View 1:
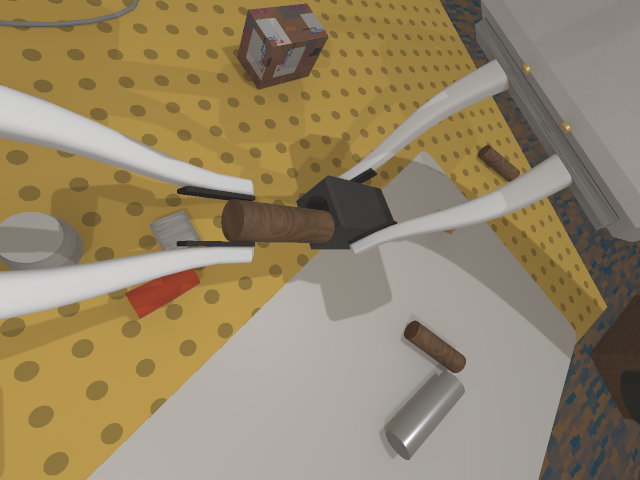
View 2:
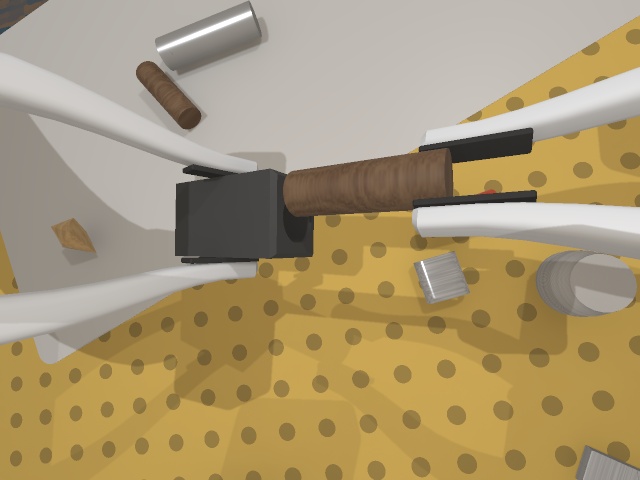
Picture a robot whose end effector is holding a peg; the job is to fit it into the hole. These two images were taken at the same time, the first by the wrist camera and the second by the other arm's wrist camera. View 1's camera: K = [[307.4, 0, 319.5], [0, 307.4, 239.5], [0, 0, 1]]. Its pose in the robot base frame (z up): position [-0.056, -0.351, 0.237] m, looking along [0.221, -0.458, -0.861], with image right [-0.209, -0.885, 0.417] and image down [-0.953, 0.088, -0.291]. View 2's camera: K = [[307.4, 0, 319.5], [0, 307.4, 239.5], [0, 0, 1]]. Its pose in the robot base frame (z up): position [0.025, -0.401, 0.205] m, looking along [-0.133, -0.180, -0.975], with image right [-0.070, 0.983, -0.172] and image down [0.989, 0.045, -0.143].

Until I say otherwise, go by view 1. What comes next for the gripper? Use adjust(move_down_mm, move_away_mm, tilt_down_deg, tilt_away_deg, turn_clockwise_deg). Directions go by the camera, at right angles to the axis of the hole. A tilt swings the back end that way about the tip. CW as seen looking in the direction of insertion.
adjust(-7.9, 6.3, 0, 0, 0)
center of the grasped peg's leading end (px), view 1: (322, 226)
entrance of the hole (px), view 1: (315, 212)
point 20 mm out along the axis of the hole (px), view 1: (290, 209)
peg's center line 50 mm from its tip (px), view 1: (248, 221)
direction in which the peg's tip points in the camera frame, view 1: [0.68, 0.02, 0.73]
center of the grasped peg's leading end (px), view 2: (296, 193)
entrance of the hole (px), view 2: (298, 218)
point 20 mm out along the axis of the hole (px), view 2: (341, 216)
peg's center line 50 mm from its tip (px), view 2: (422, 181)
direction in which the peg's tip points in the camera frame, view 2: [-0.86, 0.01, 0.51]
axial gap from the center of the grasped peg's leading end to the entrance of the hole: 0.2 mm
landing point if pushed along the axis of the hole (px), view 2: (296, 193)
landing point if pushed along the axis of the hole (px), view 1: (322, 226)
